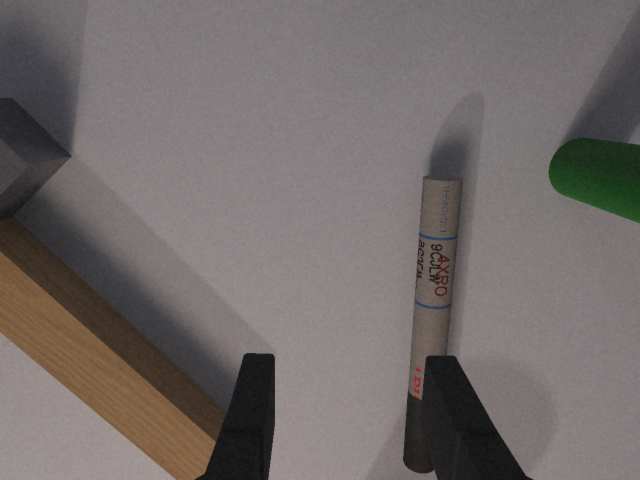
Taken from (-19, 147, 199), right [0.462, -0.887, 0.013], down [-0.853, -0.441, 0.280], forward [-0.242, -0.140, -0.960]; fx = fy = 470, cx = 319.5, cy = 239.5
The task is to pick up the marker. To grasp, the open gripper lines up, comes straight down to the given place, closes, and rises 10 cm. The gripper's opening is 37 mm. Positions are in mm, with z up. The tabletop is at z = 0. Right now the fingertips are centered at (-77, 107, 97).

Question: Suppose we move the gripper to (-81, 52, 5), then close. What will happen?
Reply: It's held firmly, and lifts cleanly.

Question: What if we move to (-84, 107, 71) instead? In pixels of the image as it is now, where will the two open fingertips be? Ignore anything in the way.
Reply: (271, 359) and (391, 360)

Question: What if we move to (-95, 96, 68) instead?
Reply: (289, 394) and (403, 396)

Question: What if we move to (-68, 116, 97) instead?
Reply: (257, 347) and (408, 349)

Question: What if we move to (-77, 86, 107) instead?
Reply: (352, 450) and (508, 451)
